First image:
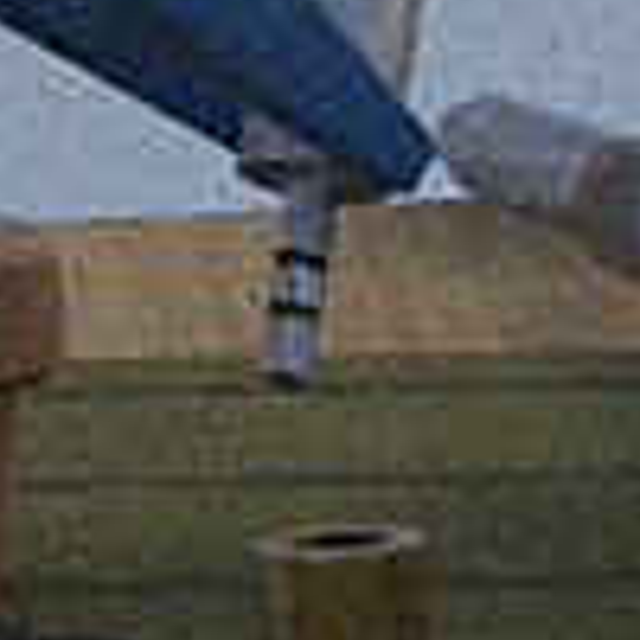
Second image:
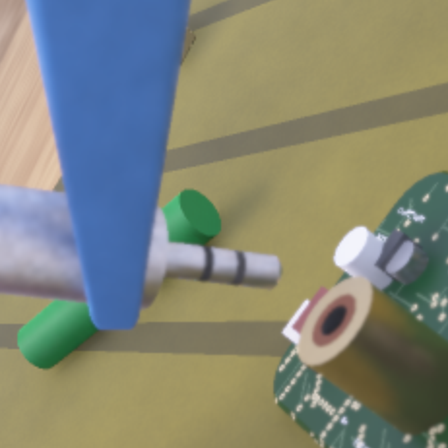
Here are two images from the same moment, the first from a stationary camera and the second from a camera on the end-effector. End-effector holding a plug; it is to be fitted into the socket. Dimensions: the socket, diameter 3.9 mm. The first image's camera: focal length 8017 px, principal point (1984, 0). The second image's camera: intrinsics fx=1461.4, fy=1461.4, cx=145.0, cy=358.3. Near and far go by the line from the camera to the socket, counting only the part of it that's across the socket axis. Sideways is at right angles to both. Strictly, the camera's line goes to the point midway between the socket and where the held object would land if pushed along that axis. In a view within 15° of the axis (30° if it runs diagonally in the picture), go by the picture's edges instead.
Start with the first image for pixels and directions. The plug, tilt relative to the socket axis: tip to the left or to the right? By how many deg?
Left, 11°
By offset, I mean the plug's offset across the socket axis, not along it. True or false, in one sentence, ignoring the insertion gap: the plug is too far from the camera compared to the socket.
True, it is too far from the camera.
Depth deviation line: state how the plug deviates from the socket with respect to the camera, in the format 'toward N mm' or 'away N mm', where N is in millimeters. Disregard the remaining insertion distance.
away 1.5 mm
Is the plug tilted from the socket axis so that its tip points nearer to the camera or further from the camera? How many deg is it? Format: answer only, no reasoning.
Nearer, 24°
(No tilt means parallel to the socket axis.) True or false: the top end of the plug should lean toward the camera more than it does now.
True
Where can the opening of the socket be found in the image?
(340, 541)
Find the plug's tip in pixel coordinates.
(282, 384)
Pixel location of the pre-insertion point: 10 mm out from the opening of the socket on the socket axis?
(333, 392)
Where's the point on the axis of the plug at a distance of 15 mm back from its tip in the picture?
(317, 167)
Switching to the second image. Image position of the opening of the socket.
(334, 320)
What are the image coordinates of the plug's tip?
(276, 273)
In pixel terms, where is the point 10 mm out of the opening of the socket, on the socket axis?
(265, 270)
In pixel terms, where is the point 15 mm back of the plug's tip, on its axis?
(138, 256)
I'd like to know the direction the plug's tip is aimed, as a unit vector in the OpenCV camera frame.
[0.93, 0.09, 0.35]
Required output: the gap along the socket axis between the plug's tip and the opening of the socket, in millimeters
10.4 mm
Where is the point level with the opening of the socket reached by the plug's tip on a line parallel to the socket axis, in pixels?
(349, 326)
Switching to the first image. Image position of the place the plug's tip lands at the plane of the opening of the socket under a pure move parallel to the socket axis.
(290, 539)
